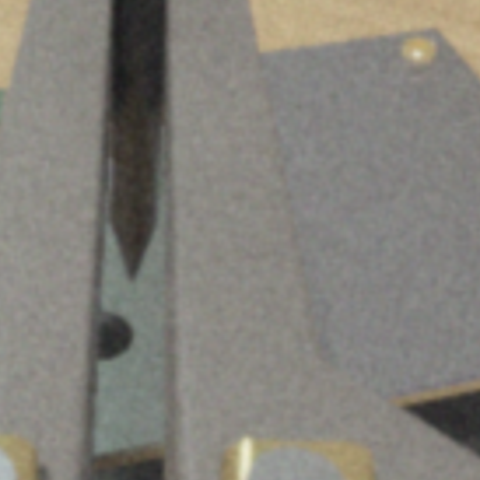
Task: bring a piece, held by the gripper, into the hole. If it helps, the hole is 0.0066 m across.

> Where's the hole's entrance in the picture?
x=99, y=335

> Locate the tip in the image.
x=131, y=279

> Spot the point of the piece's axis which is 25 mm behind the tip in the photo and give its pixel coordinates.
x=139, y=30

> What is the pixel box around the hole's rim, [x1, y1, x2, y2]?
[65, 310, 133, 361]

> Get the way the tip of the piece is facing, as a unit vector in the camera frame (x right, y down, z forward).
[-0.03, 0.90, 0.43]

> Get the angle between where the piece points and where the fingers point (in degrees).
95°

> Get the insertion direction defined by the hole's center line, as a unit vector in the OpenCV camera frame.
[-0.02, 0.86, 0.52]

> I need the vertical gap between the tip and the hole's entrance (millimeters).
11.1 mm

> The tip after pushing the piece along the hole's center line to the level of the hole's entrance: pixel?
x=129, y=368

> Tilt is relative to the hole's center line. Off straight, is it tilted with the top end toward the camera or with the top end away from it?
Top away

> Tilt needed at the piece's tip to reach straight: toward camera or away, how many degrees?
Away, 5°

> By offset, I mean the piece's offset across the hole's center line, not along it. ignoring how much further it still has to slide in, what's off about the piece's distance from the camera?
it's too close

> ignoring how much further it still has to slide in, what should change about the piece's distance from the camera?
make it farther

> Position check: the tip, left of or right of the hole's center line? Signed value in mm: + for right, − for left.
+2.9

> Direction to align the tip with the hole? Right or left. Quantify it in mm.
left, 2.9 mm

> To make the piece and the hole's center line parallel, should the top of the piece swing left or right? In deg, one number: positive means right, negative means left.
0

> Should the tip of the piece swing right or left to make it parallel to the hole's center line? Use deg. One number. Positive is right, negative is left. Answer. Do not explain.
0
